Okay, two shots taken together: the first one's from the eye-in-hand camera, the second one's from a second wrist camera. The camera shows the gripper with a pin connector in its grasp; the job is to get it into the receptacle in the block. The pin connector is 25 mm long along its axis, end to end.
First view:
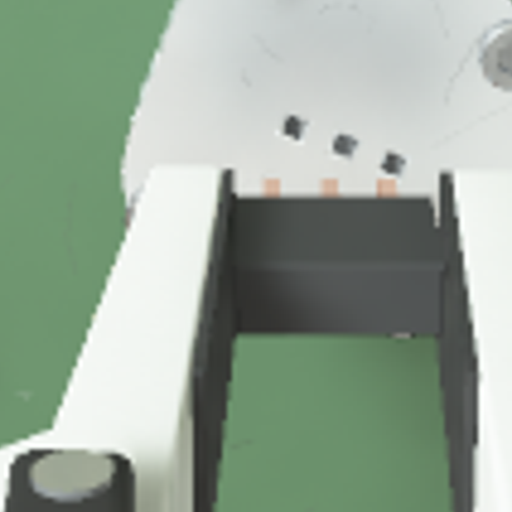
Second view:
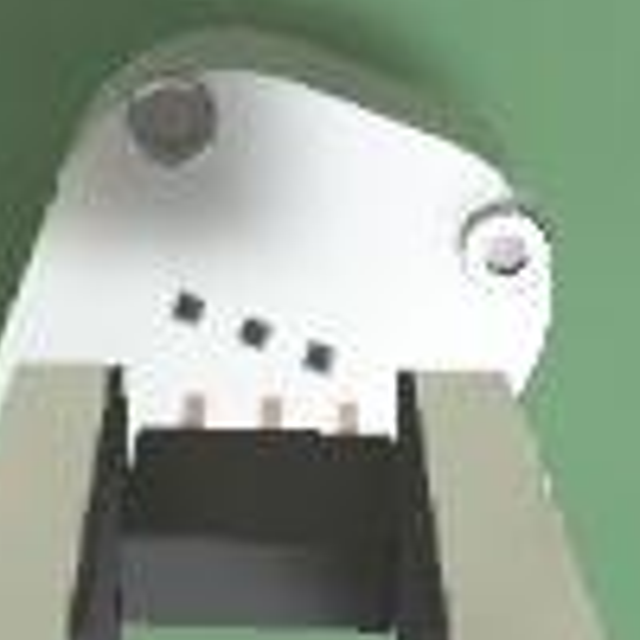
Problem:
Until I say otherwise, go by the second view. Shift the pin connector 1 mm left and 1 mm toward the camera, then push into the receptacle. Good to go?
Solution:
No. Turn the pin connector 21 degrees clockwise, as seen from its rear end. Then make that move, and guide it straight in.
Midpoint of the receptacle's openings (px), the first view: [344, 147]
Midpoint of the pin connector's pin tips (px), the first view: [329, 187]
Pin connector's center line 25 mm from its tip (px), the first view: [340, 300]
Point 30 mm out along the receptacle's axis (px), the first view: [348, 277]
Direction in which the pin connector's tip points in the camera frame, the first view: [-0.04, -0.30, 0.95]
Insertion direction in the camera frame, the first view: [-0.01, -0.32, 0.95]
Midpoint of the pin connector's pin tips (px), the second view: [272, 406]
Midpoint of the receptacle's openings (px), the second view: [253, 334]
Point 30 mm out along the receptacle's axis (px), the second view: [244, 514]
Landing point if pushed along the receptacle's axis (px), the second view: [274, 342]
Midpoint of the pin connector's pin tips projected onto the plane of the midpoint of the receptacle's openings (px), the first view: [328, 141]
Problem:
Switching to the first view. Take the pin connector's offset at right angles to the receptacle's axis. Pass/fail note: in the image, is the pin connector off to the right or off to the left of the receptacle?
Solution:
Off to the left
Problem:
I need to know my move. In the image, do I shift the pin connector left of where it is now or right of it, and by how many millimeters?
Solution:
Right of it, 1 mm
